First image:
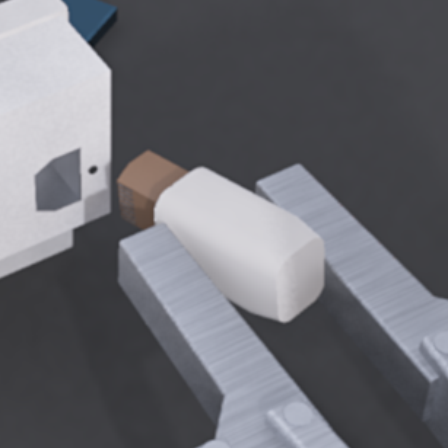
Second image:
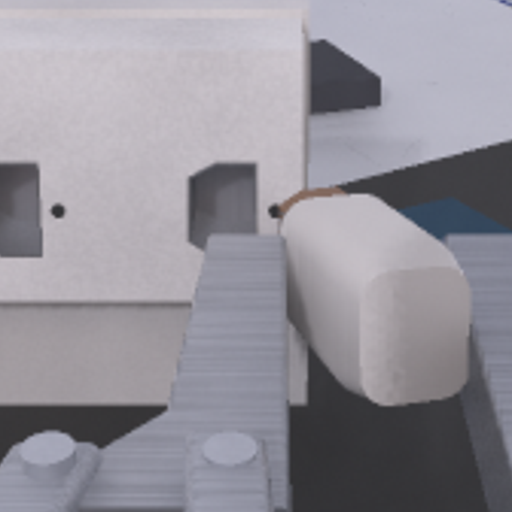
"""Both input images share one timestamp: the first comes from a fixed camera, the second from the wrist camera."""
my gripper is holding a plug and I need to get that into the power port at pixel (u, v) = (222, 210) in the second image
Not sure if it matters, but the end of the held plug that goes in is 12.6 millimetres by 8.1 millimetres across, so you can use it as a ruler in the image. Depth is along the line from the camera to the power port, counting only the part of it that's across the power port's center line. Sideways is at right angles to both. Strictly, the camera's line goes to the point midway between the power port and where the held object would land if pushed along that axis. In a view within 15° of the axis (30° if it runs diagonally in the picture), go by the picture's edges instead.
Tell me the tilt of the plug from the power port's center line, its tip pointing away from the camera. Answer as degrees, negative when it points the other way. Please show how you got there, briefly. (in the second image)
Tip at [308, 235]
30 mm back along its center line: [385, 307]
If it were straight, that would be at [314, 349]
The difference has a component of 37.8 px nearer to the camera
At about 8.26 px/mm, that's 37.8 / 8.26 = 4.6 mm
Its rear end leans asin(4.6 / 30) = 9° that way, so its tip points further from the camera
Answer: 9
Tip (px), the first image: [134, 187]
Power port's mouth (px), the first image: [58, 183]
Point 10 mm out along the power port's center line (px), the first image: [85, 218]
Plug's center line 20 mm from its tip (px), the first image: [216, 232]
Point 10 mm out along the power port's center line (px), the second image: [219, 240]
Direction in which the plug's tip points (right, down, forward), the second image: [-0.26, -0.10, 0.96]
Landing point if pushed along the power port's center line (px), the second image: [306, 211]
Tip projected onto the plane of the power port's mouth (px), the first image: [112, 161]

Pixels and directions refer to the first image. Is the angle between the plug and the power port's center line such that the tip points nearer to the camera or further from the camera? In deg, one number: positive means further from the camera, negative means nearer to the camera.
1
